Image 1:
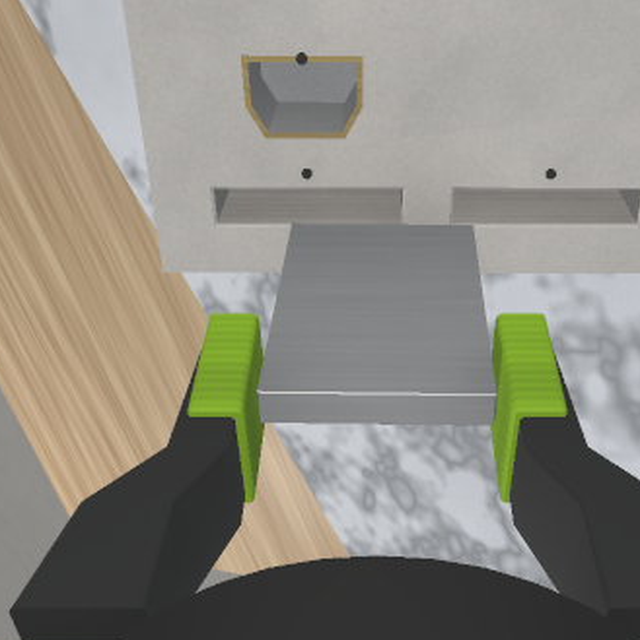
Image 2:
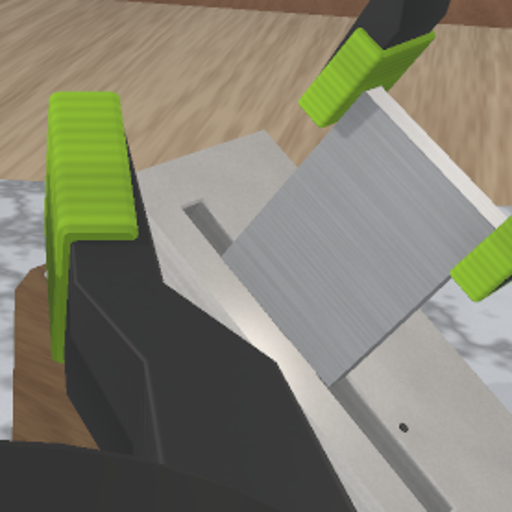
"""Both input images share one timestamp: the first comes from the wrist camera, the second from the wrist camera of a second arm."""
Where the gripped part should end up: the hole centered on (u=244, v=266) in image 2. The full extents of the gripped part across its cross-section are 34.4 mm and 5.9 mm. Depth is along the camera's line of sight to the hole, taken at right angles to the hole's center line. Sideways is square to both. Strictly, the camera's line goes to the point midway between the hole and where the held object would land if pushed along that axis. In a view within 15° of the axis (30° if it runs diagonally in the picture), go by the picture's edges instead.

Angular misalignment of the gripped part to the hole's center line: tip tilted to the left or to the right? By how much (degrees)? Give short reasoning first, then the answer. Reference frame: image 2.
Tip at (280, 316)
50 mm back along its center line: (429, 163)
If it were straight, that would be at (435, 164)
The difference has a component of 6.0 px to the left
At about 5.64 px/mm, that's 6.0 / 5.64 = 1.1 mm
Its tail end leans asin(1.1 / 50) = 1° that way, so its tip points to the right
Answer: right, 1°

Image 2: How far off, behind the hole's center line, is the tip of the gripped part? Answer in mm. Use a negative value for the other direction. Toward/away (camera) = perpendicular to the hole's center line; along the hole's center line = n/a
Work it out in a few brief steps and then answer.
Image 2: tip at (280, 316), hole at (244, 266)
Image 1: tip at (382, 237), hole at (308, 207)
Let g be the gap along the axis, d the offset away from image 2's camera, and s the offset to the right in image 2
s ≈ 12.7 mm
In image 2 it looks -2.6 mm out along the axis: 0.8 g + 0.6 d - 0.02 s = -2.6
In image 1 it looks 3.2 mm out along the axis: 0.43 g - 0.83 d - 0.35 s = 3.2
Solving: g = 2.9 mm, d = -7.7 mm
Answer: -7.7

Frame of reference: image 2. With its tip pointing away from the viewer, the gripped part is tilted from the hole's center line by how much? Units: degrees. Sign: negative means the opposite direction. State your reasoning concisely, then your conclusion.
Tip at (280, 316)
50 mm back along its center line: (429, 163)
If it were straight, that would be at (435, 164)
The difference has a component of 3.0 px toward the viewer
At about 2.66 px/mm, that's 3.0 / 2.66 = 1.1 mm
Its tail end leans asin(1.1 / 50) = 1° that way, so its tip points away from the viewer
Answer: 1
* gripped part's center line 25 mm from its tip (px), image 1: (380, 307)
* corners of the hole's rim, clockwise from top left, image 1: (213, 190), (402, 190), (401, 225), (217, 224)
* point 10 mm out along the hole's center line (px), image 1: (305, 231)
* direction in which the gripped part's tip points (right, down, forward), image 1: [0.02, -0.58, 0.81]
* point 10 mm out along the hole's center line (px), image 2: (270, 238)
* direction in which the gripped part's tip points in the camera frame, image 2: [-0.39, 0.65, 0.65]
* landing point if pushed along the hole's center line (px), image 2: (273, 324)
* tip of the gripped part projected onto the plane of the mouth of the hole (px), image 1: (382, 230)

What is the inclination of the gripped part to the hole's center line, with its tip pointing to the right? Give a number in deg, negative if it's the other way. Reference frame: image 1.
1
